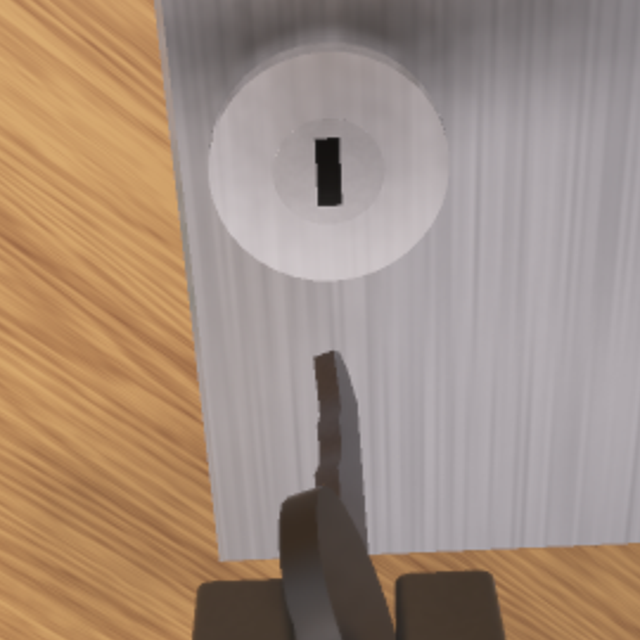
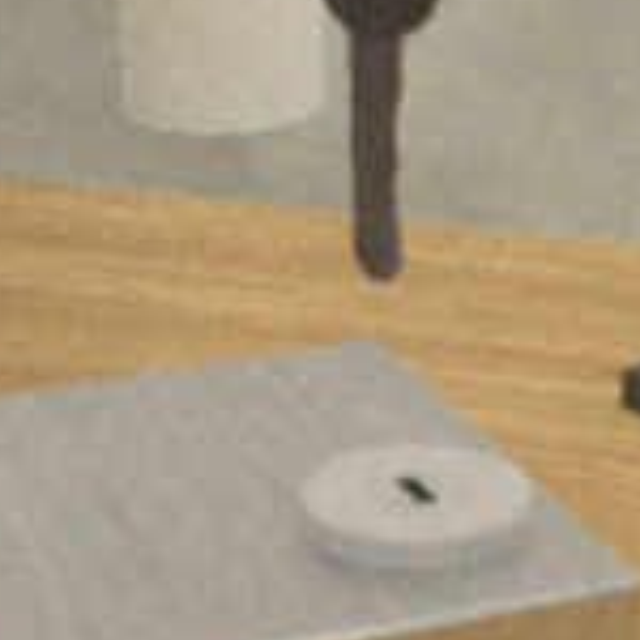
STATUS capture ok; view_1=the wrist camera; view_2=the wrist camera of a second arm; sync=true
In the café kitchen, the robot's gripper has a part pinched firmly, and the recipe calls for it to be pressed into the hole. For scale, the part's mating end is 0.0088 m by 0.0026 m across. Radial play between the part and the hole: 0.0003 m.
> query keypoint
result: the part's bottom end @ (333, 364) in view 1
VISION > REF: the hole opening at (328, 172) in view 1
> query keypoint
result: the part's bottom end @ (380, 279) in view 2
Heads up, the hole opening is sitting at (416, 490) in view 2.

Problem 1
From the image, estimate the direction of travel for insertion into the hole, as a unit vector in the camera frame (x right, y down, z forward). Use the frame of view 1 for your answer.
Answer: [0.01, -0.55, 0.83]
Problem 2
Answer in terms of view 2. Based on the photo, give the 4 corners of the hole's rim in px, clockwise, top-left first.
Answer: (392, 479), (414, 475), (440, 501), (418, 505)
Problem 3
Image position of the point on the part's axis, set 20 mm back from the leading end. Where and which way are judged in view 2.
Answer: (378, 138)
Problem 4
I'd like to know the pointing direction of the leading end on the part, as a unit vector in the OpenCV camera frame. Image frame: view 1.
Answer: [0.01, -0.55, 0.83]
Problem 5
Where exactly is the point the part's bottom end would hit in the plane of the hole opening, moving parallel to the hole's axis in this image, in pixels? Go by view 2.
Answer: (383, 452)
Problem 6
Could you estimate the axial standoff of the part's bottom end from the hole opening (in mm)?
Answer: 26.2
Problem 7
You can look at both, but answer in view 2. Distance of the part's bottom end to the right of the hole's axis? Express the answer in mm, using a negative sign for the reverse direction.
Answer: -4.5
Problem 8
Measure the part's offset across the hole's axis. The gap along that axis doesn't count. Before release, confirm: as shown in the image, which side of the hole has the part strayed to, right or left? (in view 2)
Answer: Left
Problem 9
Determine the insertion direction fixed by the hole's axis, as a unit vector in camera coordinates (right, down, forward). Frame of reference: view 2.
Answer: [0.02, 0.91, 0.41]
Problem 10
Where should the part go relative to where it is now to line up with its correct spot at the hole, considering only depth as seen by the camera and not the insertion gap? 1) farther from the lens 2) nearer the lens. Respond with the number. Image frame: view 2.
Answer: 2
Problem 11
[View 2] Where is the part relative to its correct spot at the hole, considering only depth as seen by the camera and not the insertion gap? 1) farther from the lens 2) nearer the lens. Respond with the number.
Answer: 1
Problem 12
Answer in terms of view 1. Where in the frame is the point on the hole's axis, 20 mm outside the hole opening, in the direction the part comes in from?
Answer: (332, 236)
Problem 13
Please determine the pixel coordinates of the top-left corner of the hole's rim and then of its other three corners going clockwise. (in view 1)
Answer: (314, 138), (339, 137), (342, 205), (318, 206)
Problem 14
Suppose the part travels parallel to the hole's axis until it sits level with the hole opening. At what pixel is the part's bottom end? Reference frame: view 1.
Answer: (329, 268)
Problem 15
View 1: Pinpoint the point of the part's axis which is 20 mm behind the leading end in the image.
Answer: (338, 458)
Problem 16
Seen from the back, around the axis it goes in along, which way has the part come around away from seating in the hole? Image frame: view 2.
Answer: Counterclockwise
